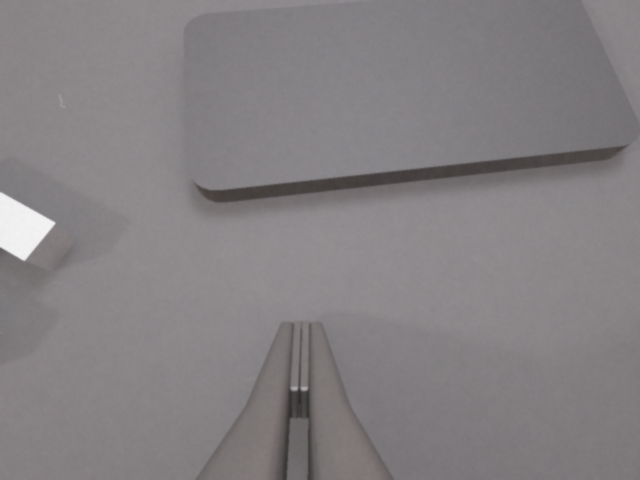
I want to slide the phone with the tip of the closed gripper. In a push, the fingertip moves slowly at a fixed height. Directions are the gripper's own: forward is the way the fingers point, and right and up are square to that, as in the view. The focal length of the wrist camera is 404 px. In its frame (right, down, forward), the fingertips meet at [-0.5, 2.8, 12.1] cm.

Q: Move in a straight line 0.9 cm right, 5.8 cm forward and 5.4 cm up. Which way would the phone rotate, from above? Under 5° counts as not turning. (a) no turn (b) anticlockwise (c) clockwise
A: c

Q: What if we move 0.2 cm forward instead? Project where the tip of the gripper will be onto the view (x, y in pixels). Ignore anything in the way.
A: [301, 329]
